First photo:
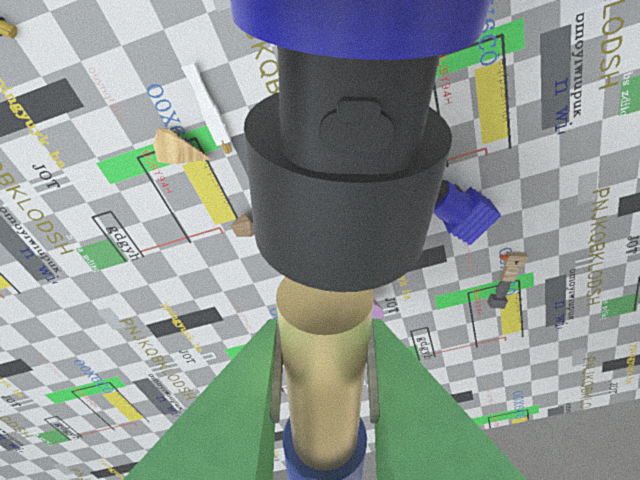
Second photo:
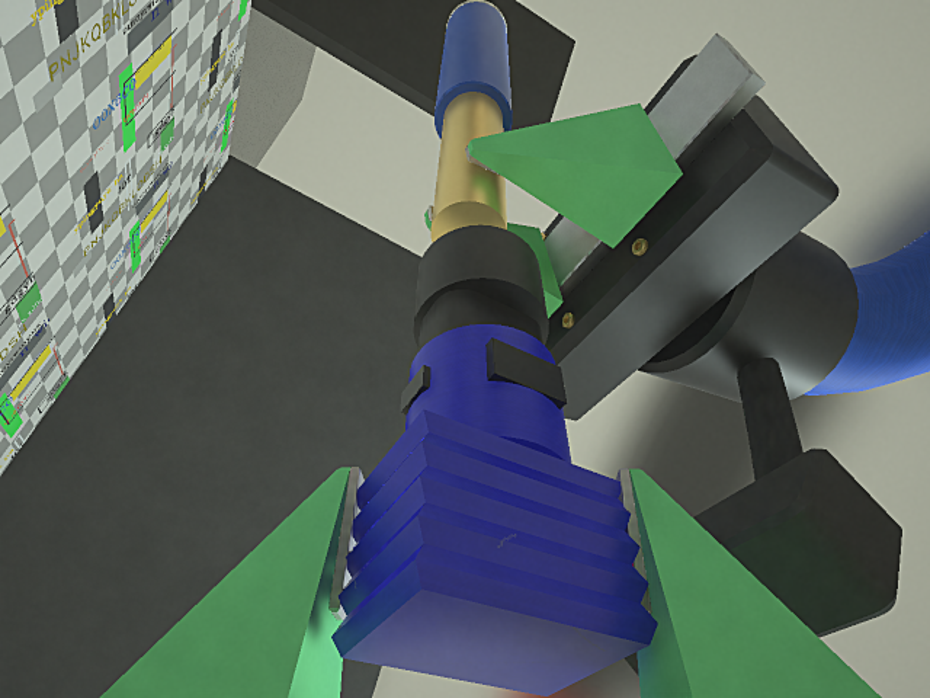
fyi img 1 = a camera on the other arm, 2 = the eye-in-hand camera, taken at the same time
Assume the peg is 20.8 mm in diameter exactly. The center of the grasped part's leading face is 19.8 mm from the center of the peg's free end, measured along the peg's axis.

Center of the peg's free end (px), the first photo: (324, 294)
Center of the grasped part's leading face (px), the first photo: (339, 229)
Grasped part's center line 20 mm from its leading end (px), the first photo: (347, 125)
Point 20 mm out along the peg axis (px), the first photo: (324, 221)
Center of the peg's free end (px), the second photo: (469, 234)
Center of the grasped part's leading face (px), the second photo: (479, 277)
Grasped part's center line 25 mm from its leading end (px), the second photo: (481, 346)
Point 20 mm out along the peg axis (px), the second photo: (467, 281)
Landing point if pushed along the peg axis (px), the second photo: (479, 231)
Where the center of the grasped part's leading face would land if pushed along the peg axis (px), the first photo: (337, 301)

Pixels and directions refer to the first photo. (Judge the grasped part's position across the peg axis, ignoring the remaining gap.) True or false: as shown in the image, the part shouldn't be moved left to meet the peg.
False

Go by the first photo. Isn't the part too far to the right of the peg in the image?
Yes

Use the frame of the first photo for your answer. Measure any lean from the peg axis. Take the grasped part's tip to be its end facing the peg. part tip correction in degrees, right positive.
2

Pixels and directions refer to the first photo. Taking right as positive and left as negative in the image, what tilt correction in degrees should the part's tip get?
2°

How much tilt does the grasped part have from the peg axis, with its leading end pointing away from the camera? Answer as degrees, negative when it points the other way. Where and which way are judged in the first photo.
+1

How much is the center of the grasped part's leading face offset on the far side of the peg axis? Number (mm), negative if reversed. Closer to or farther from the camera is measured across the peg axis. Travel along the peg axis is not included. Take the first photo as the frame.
-2

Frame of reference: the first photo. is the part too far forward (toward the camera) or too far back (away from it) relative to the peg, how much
too far forward, 2 mm

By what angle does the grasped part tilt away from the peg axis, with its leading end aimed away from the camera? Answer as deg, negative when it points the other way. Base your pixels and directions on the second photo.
+1

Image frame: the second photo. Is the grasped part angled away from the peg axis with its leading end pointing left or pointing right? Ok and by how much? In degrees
2° left
